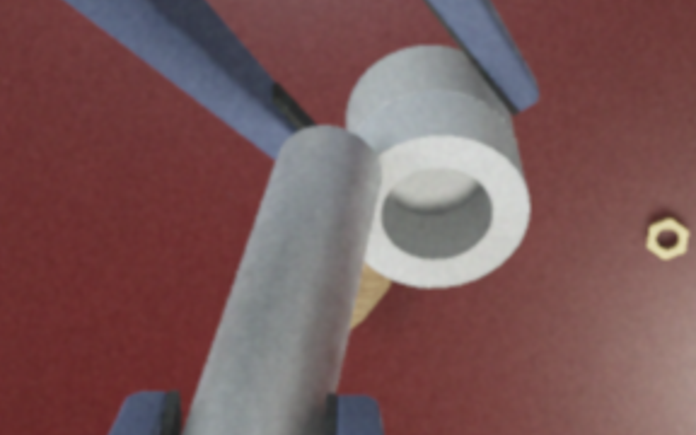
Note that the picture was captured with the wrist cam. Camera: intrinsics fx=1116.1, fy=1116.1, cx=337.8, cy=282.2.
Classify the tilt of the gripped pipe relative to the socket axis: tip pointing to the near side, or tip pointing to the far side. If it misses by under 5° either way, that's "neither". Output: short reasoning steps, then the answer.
Tip at (329, 170)
50 mm back along its center line: (269, 386)
If it were straight, that would be at (323, 374)
The difference has a component of 13.3 px to the far side
At about 5.48 px/mm, that's 13.3 / 5.48 = 2.4 mm
Its back end leans asin(2.4 / 50) = 3° that way, so its tip points to the near side
Answer: neither

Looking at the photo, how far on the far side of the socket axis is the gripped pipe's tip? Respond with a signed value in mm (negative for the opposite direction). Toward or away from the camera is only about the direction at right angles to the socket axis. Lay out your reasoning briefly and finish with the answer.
Tip at (329, 170), socket at (436, 215)
Gap along the axis ≈ 3.7 mm
Pushed straight in, it lands at (330, 159)
Its miss has a component of 60.5 px to the near side
Scale that way ≈ 4.81 px/mm
Offset = 60.5 / 4.81 = 12.6 mm
Answer: -12.6

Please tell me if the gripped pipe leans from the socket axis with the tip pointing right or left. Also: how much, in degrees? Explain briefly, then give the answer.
Tip at (329, 170)
50 mm back along its center line: (269, 386)
If it were straight, that would be at (323, 374)
The difference has a component of 55.6 px left
At about 7.43 px/mm, that's 55.6 / 7.43 = 7.5 mm
Its back end leans asin(7.5 / 50) = 9° that way, so its tip points right
Answer: 9° right

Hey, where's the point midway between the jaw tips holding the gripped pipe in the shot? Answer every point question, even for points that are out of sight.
(253, 407)

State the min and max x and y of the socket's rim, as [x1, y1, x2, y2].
[380, 167, 493, 260]

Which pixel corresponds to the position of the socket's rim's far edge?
(437, 260)

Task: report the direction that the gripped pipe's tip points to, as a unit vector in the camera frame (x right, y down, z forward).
[0.16, -0.66, 0.74]
